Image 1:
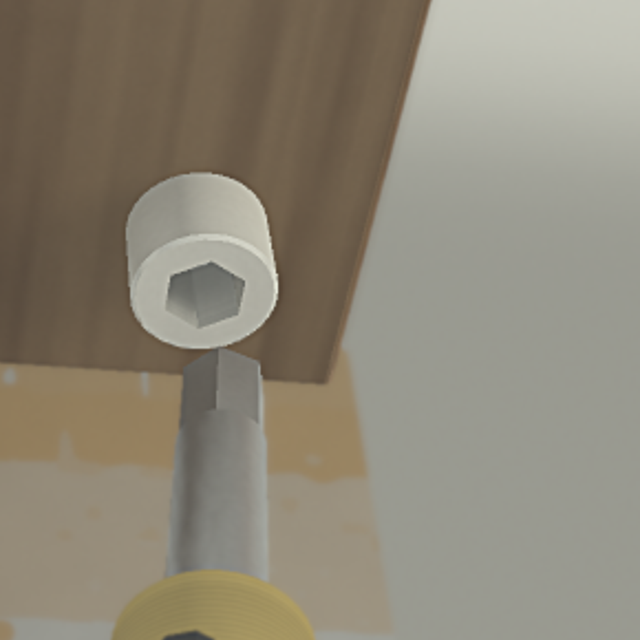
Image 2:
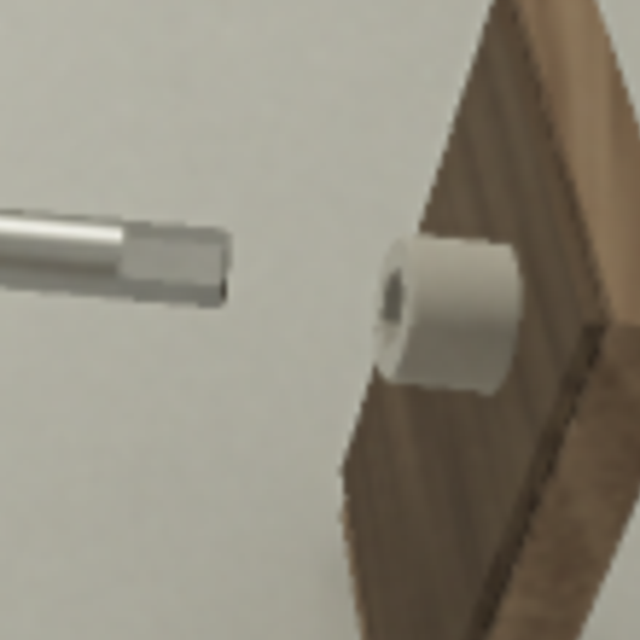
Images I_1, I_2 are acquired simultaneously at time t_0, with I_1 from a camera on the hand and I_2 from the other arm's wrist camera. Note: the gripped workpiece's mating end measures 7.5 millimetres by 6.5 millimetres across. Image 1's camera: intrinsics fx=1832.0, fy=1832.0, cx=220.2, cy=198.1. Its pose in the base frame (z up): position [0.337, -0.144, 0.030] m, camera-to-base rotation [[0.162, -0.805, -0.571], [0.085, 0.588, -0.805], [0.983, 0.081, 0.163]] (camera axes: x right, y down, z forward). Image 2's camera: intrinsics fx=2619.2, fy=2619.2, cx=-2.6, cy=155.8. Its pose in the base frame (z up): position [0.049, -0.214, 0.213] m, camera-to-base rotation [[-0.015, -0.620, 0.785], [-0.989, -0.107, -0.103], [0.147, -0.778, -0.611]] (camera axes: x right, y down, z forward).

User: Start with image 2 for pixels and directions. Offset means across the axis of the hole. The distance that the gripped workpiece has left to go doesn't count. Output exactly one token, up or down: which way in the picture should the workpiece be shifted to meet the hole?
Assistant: down
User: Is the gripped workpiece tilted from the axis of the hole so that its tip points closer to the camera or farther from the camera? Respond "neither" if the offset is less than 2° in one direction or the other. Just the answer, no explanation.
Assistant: Closer
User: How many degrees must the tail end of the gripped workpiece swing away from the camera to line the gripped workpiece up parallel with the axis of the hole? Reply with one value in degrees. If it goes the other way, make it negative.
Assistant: -11
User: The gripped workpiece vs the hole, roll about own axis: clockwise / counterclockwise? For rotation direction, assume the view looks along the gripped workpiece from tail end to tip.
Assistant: Counterclockwise
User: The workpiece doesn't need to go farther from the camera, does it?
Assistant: No, it doesn't.
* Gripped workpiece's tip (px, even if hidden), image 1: (223, 380)
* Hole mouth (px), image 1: (204, 295)
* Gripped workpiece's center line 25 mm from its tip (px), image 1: (216, 565)
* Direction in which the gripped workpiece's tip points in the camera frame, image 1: [0.02, -0.46, 0.89]
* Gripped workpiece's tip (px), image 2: (228, 269)
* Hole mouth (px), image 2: (392, 307)
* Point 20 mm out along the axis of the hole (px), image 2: (182, 285)
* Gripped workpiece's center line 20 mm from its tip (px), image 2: (16, 250)
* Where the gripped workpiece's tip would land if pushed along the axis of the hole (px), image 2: (387, 286)
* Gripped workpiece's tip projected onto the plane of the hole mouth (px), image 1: (209, 269)
